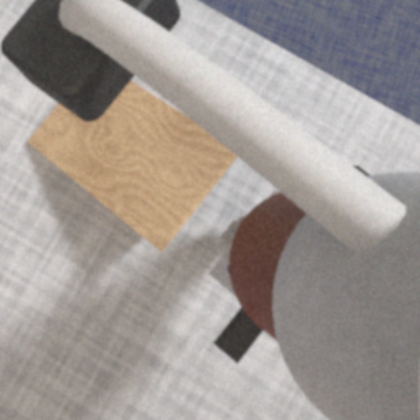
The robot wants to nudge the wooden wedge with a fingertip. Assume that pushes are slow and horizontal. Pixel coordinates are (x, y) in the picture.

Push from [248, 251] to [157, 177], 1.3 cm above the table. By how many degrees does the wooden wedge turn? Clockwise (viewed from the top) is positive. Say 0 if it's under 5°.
0
